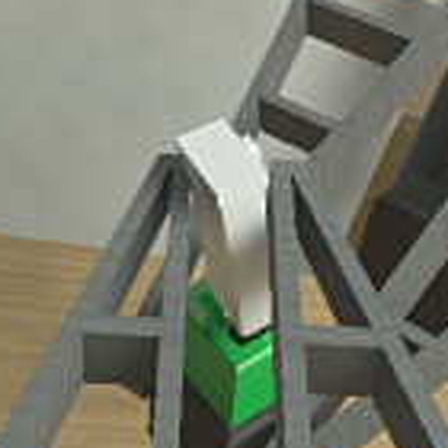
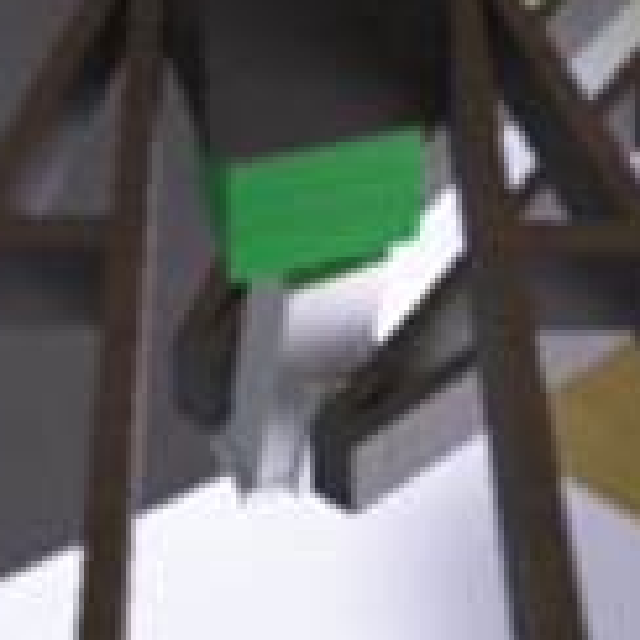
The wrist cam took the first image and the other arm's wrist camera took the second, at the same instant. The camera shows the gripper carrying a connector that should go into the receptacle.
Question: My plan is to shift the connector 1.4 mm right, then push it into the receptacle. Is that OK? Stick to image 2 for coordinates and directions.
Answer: No. That move goes the wrong way. Swing the connector's tail end 7° right and 8° to the near side, pivoting on its tip. Twist it 10° counterclockwise, as seen from its tail end. Shift the connector 1.4 mm left. Then guide it straight in.
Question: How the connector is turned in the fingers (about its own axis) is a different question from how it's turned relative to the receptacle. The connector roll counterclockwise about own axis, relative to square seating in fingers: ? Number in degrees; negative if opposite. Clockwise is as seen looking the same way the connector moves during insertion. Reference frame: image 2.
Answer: +28
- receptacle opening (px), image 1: (235, 312)
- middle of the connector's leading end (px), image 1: (245, 303)
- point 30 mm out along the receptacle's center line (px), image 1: (252, 121)
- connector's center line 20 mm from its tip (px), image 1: (224, 182)
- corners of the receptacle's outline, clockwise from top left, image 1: (194, 298), (230, 278), (277, 326), (240, 348)
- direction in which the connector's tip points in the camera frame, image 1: [0.13, 0.84, 0.52]
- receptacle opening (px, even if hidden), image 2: (305, 217)
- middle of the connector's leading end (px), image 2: (325, 245)
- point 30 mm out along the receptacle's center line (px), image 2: (309, 522)
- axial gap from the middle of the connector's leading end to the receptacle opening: 2.8 mm
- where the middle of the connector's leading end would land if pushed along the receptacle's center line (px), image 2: (325, 215)
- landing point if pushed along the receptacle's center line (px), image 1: (243, 319)
